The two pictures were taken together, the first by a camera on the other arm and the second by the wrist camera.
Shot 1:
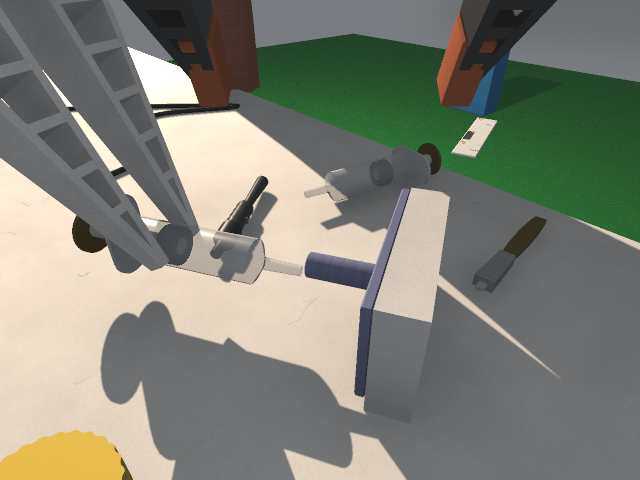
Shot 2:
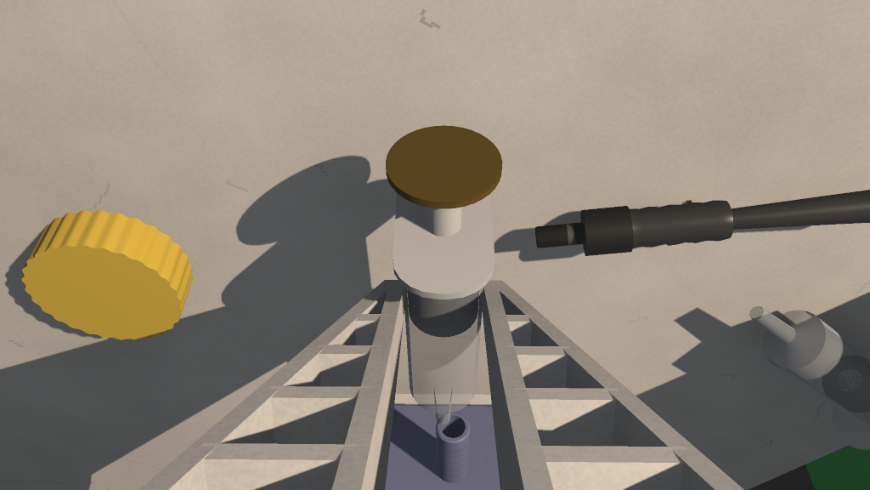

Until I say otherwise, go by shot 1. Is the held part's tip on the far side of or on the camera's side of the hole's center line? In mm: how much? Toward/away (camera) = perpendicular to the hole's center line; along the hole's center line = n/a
1.1 mm to the camera's side
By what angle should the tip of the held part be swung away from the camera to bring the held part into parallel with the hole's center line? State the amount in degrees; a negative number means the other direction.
0.0
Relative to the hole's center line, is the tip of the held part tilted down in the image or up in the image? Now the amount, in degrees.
0.0°
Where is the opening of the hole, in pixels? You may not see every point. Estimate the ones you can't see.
(308, 264)
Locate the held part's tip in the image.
(301, 271)
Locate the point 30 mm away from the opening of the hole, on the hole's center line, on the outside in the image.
(230, 248)
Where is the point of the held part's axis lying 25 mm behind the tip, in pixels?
(235, 257)
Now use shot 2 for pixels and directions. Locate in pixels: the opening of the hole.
(453, 426)
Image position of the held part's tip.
(442, 418)
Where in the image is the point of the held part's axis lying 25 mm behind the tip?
(443, 366)
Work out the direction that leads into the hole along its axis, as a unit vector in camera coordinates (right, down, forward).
[0.01, 0.68, 0.74]
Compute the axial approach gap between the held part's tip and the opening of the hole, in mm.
1.7
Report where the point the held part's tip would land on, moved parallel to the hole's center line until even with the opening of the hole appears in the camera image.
(442, 421)
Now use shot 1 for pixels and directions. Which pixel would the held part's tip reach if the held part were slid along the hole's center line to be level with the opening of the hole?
(305, 272)
